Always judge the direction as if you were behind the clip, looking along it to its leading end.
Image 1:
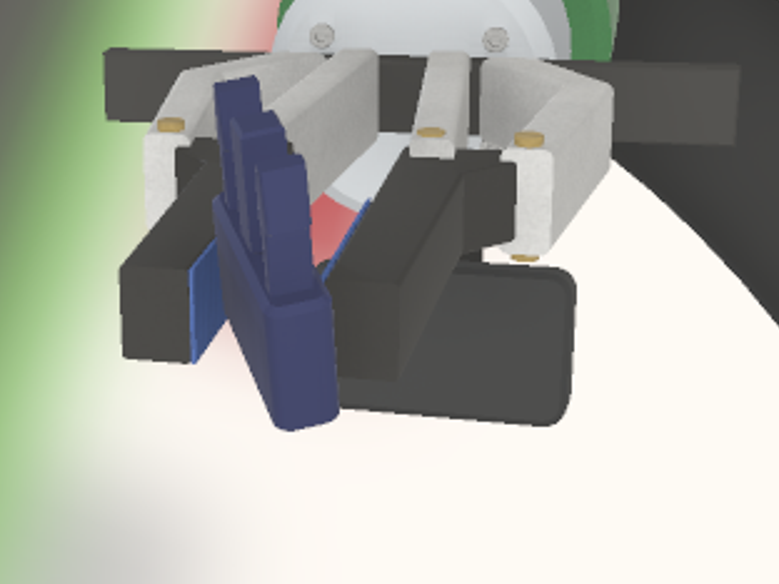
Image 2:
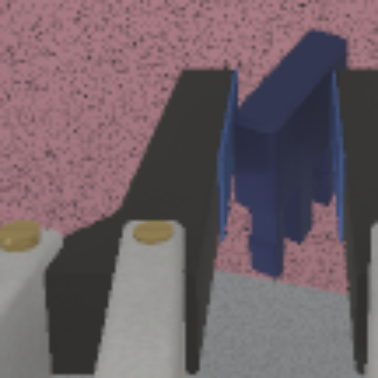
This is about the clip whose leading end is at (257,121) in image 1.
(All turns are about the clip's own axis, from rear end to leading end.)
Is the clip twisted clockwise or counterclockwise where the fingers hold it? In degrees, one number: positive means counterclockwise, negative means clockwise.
-28
